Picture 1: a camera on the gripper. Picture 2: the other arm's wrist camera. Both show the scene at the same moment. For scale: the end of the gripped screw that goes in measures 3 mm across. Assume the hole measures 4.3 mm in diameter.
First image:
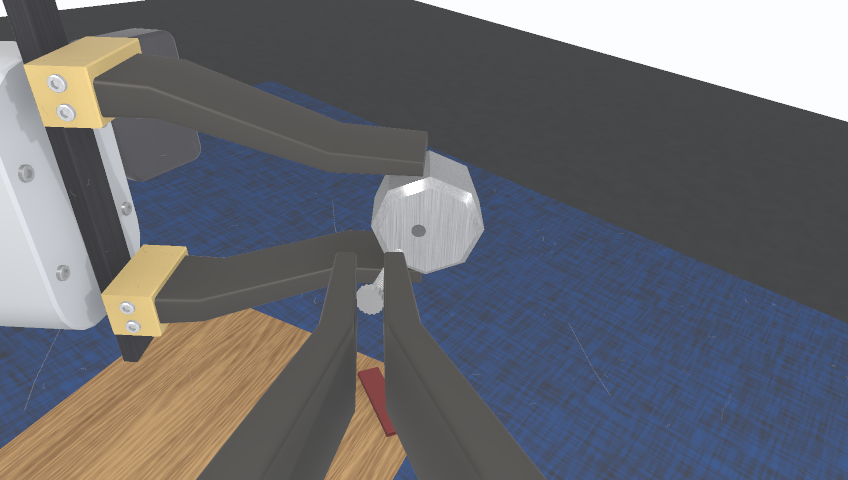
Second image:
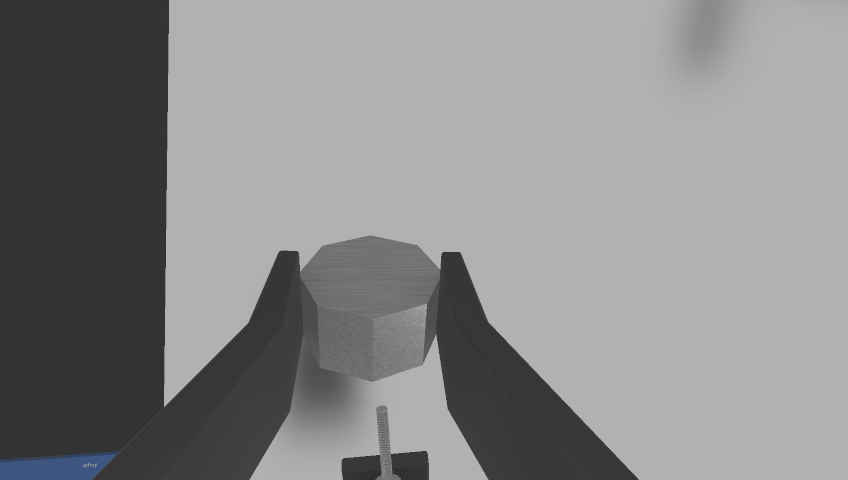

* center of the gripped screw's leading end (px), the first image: (399, 253)
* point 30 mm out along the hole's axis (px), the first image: (418, 292)
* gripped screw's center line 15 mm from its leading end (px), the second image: (385, 457)
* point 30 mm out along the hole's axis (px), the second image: (370, 428)
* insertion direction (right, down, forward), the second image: [0.06, -0.85, -0.53]
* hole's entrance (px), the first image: (418, 230)
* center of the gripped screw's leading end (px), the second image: (381, 408)
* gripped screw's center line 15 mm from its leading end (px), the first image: (381, 280)
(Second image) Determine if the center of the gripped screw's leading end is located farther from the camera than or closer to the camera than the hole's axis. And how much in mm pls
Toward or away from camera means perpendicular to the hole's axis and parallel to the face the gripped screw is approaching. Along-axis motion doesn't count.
5 mm closer
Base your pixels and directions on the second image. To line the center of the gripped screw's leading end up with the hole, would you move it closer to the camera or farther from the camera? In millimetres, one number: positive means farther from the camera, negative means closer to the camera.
+5
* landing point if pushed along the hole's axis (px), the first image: (400, 223)
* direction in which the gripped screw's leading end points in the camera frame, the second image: [-0.05, -0.95, -0.30]
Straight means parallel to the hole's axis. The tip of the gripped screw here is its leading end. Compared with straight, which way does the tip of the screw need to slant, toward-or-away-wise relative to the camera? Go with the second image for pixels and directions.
Toward the camera
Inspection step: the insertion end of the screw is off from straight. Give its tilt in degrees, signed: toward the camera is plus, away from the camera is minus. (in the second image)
-15°
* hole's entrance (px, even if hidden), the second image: (371, 347)
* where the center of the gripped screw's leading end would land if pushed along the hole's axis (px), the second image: (382, 362)
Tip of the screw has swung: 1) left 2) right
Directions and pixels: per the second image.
1
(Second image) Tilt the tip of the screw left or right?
Right
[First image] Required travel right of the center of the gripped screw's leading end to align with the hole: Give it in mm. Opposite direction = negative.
+5
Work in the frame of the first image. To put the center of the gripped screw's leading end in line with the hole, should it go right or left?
right
